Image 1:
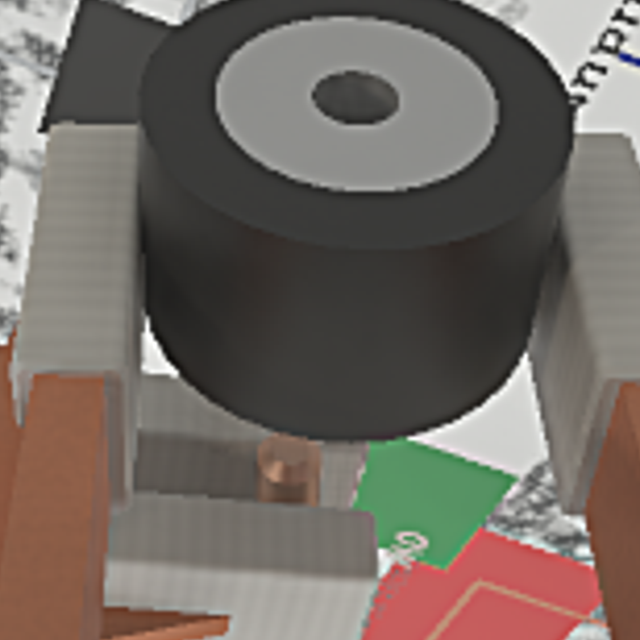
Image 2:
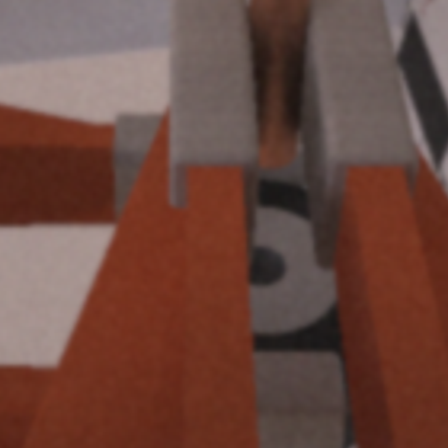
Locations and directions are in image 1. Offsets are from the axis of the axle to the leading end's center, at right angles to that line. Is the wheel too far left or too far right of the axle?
right

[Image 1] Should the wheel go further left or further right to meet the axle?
left
